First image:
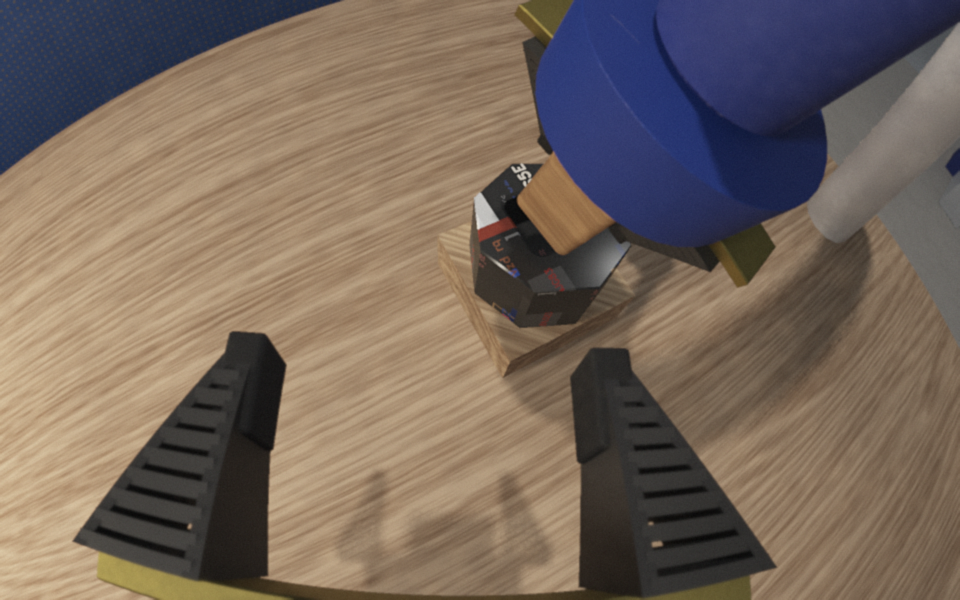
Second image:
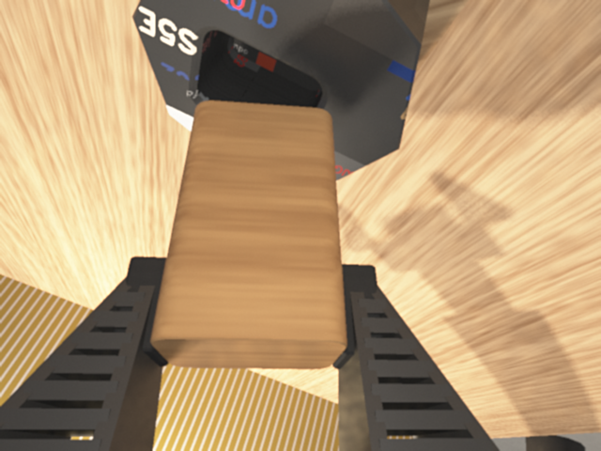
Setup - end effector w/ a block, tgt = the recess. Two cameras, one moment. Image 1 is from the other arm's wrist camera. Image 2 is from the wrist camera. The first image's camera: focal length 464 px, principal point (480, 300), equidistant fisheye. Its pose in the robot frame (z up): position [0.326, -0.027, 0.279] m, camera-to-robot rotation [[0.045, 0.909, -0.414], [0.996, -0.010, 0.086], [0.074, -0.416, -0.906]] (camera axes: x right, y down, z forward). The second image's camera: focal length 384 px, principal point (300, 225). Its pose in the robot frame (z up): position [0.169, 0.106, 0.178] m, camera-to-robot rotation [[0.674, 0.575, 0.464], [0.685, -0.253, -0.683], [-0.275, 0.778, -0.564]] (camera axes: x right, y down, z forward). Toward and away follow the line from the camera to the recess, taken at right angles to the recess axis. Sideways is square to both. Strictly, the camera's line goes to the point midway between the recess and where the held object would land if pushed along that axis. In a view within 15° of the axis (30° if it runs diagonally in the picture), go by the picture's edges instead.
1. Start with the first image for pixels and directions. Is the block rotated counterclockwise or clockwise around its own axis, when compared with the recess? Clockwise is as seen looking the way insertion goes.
Counterclockwise

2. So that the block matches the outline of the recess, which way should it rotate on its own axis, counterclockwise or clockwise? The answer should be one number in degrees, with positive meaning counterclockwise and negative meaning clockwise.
-14

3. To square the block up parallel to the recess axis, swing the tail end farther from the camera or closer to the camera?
Farther

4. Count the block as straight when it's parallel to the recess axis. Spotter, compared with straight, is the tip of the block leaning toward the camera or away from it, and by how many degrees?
Away from the camera, 11°

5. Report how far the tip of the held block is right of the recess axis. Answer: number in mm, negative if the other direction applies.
6.6

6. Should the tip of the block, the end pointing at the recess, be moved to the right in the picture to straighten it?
Yes

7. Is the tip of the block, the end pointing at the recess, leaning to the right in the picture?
No

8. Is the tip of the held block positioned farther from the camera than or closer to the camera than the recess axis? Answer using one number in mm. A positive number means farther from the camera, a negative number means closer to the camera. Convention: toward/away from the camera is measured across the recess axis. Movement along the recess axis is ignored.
-5.6

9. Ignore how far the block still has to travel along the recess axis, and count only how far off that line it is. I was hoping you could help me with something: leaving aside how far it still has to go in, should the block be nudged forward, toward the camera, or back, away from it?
back
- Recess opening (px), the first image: (541, 218)
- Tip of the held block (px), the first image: (556, 213)
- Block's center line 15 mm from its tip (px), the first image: (568, 203)
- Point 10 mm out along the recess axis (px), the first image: (544, 207)
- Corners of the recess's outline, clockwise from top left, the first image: (500, 200), (544, 184), (582, 236), (537, 256)
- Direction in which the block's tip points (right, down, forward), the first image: [-0.22, 0.16, 0.96]
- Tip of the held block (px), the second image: (264, 139)
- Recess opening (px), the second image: (254, 95)
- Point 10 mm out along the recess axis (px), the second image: (242, 115)
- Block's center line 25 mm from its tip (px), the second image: (259, 213)
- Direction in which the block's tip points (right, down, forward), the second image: [-0.01, -0.86, 0.51]
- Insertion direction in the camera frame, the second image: [0.28, -0.78, 0.56]
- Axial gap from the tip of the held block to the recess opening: 15.2 mm
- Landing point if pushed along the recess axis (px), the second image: (280, 107)
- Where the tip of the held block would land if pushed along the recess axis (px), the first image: (550, 230)
